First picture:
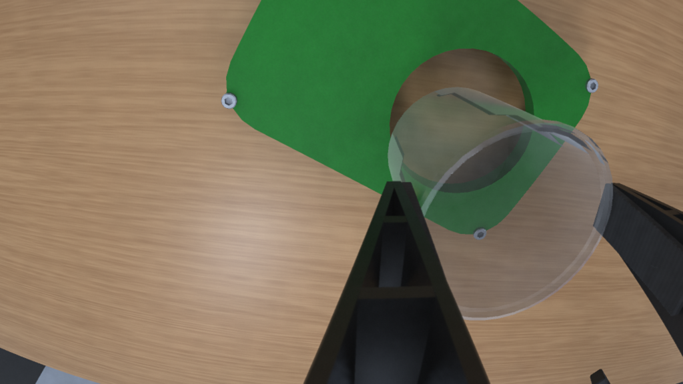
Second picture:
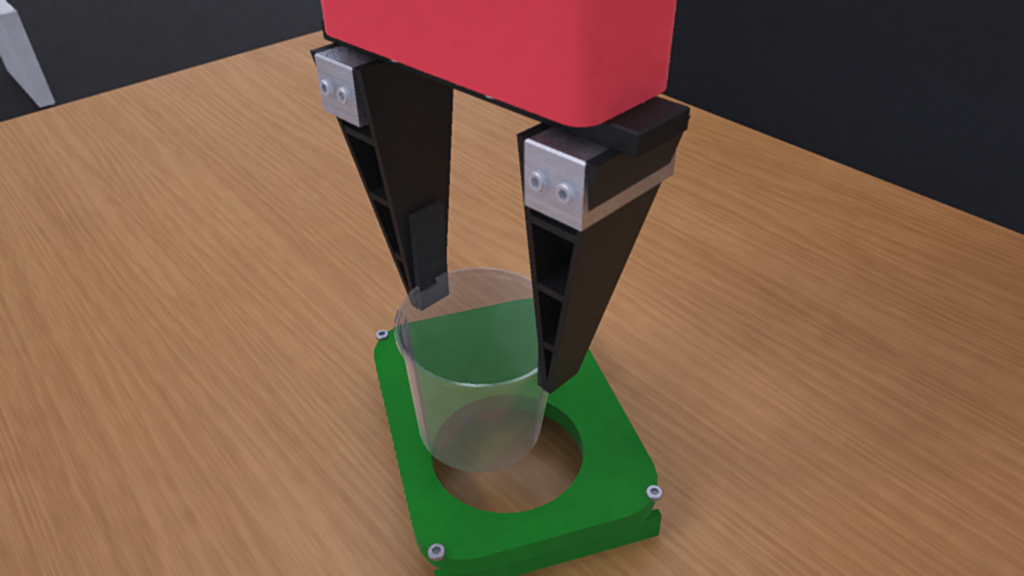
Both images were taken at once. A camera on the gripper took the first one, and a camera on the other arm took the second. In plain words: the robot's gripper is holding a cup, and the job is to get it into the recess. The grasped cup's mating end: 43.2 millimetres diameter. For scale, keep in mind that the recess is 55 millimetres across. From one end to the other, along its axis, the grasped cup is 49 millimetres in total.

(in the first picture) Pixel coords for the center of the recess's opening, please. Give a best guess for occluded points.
(465, 125)

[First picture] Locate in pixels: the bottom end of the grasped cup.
(452, 151)

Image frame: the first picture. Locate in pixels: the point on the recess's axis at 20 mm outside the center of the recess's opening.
(483, 145)

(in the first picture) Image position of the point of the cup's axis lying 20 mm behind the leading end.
(475, 178)

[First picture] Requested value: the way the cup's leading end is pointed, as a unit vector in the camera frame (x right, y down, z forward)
[-0.09, -0.48, 0.87]

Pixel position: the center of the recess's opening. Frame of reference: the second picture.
(507, 449)

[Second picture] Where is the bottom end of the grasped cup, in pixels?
(479, 421)

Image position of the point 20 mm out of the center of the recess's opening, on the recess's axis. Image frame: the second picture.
(505, 410)

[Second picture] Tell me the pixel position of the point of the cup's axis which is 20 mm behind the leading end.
(480, 383)

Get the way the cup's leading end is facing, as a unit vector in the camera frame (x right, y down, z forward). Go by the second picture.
[-0.03, 0.74, 0.67]

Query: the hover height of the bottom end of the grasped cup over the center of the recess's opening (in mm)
13 mm

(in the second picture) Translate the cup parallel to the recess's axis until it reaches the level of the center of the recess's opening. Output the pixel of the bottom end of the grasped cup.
(481, 445)

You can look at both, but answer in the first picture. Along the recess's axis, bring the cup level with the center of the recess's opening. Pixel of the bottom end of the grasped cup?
(442, 137)

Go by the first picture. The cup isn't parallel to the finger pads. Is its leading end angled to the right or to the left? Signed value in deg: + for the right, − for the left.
-5

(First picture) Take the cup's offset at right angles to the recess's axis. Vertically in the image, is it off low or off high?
Low

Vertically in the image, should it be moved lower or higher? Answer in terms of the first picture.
Higher

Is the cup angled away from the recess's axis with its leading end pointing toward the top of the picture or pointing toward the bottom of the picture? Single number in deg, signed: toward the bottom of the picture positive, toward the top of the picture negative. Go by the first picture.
0

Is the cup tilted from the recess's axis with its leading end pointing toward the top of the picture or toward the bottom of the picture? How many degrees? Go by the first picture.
0 degrees
